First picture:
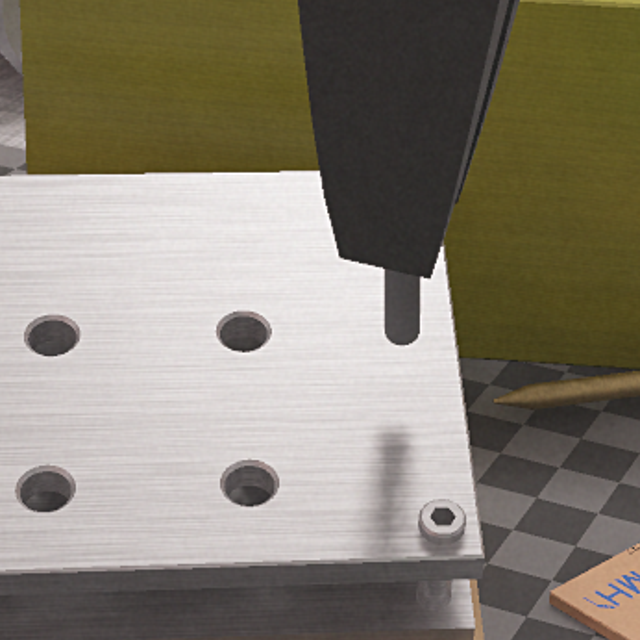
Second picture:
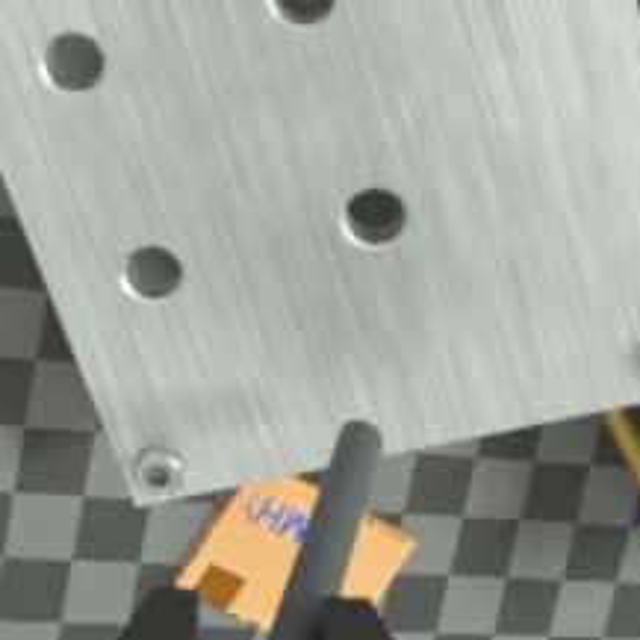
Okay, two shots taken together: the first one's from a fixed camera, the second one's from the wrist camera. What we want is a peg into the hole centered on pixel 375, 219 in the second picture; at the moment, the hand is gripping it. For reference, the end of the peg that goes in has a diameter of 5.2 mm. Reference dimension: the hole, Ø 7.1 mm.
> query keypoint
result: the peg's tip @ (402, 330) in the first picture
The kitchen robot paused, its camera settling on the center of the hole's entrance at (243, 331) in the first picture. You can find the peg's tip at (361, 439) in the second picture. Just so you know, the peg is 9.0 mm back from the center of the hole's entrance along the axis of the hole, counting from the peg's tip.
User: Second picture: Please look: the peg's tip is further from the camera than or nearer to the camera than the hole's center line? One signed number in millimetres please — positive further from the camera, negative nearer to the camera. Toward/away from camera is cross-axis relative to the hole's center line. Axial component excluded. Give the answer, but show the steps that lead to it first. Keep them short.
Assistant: The second picture: leading end at (361, 439), hole at (375, 219)
The first picture: leading end at (402, 330), hole at (243, 331)
Let g be the gap along the axis, d the offset away from the second picture's camera, and s the offset to the right in the second picture
s ≈ -2.3 mm
In the second picture it looks 25.6 mm out along the axis: 0.41 g + 0.91 d + 0.02 s = 25.6
In the first picture it looks 0.3 mm out along the axis: 0.66 g - 0.16 d + 0.73 s = 0.3
Solving: g = 8.9 mm, d = 24.2 mm
=> 24.2
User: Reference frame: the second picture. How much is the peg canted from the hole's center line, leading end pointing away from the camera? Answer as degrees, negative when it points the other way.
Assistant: 1
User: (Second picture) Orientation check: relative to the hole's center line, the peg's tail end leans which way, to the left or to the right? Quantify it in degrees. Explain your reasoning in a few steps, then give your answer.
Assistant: Leading end at (361, 439)
30 mm back along its center line: (303, 619)
If it were straight, that would be at (363, 632)
The difference has a component of 59.9 px to the left
At about 10.81 px/mm, that's 59.9 / 10.81 = 5.5 mm
Its tail end leans asin(5.5 / 30) = 11° that way, so its leading end points to the right
=> left, 11°
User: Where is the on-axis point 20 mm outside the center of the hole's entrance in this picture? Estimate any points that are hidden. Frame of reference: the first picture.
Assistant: (245, 238)
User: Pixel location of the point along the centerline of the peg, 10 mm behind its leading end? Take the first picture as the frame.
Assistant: (402, 293)
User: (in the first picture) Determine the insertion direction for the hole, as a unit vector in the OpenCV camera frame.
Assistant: [-0.06, 0.72, 0.69]
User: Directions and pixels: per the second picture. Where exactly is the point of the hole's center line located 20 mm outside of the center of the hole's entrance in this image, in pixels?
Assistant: (378, 300)
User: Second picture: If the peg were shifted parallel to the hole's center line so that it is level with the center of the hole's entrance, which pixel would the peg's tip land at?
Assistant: (360, 396)
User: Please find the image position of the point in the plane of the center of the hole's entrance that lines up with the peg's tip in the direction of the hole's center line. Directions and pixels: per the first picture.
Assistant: (398, 371)
